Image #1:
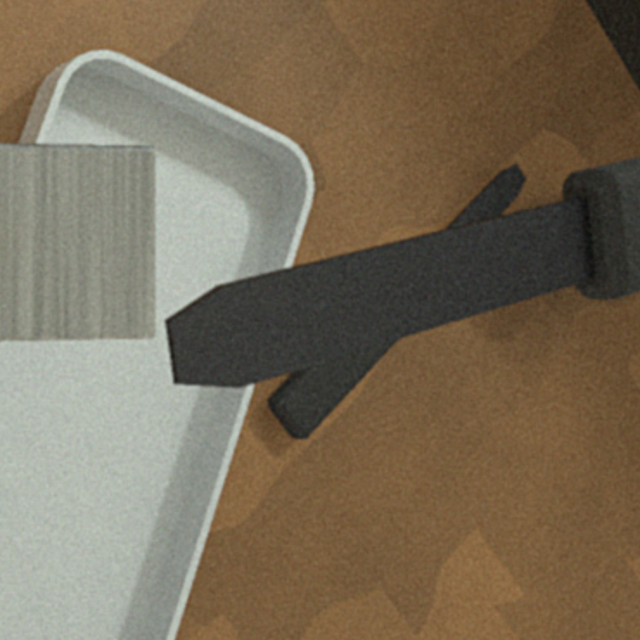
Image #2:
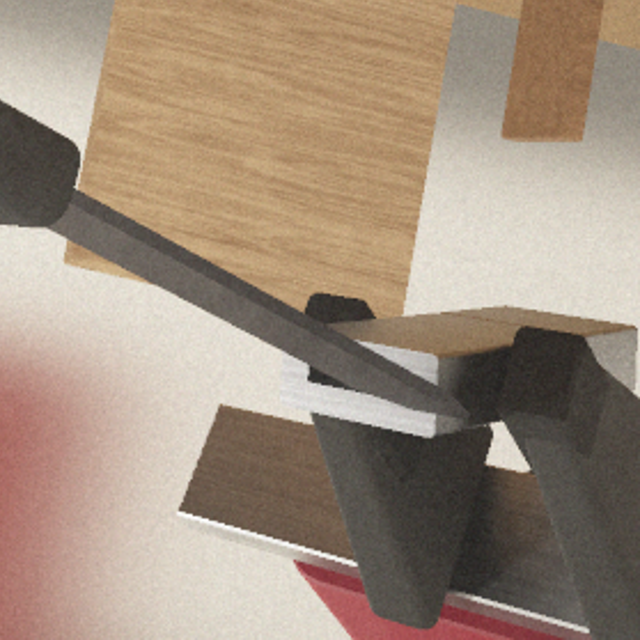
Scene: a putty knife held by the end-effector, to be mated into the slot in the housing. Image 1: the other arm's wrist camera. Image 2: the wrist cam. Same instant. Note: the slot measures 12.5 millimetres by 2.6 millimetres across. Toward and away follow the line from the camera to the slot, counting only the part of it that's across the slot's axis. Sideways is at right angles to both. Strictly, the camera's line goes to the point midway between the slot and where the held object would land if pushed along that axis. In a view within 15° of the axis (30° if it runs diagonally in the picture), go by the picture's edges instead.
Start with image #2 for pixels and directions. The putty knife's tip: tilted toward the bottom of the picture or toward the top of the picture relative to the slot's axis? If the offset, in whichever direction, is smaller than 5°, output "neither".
down
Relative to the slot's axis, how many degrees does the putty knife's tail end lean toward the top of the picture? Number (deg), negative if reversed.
22
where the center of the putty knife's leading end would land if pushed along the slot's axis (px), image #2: [450, 409]
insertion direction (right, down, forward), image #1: [-0.97, 0.00, -0.22]
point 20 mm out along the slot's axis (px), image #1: [317, 242]
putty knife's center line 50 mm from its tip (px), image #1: [478, 267]
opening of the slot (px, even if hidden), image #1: [141, 242]
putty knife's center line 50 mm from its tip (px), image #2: [171, 268]
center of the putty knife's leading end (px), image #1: [171, 352]
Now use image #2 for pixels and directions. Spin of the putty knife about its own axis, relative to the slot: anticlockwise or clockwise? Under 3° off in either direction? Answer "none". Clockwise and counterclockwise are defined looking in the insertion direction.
none
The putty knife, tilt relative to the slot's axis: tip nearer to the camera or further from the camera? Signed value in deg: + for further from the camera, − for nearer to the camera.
-2
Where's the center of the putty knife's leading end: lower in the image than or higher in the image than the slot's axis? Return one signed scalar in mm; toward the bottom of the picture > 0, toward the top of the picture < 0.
5.1
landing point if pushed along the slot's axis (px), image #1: [144, 353]
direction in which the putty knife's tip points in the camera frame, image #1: [-0.83, 0.17, -0.53]
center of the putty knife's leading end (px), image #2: [440, 411]
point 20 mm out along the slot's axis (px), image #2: [276, 393]
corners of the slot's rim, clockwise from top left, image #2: [308, 360], [406, 379], [405, 402], [307, 381]
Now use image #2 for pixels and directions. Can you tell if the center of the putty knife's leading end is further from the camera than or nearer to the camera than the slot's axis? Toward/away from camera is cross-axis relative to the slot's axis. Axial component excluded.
nearer
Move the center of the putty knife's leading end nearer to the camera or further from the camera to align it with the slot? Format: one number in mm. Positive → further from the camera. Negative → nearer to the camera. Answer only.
10.4
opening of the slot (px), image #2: [356, 380]
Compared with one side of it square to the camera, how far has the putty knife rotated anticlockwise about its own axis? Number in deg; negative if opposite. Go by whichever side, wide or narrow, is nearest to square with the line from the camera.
17
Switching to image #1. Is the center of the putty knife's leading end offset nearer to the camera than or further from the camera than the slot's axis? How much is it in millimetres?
nearer, 0.6 mm
